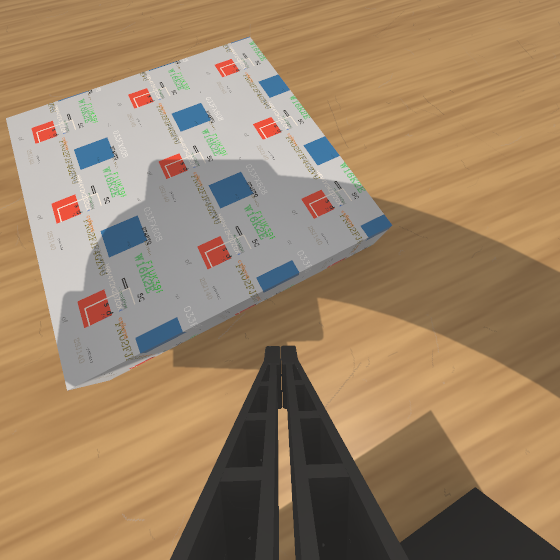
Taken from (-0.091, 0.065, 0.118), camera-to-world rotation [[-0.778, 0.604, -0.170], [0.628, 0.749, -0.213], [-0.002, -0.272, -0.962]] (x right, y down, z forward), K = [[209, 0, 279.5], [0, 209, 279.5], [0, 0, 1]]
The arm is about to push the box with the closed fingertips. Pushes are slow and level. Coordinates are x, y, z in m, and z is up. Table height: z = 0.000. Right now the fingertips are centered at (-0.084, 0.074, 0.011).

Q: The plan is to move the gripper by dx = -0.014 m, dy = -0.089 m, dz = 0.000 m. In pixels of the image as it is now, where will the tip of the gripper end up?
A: (203, 220)

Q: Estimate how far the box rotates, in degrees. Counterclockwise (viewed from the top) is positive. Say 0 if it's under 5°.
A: 0

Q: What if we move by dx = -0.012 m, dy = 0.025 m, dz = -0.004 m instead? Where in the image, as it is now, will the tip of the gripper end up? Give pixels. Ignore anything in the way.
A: (333, 393)
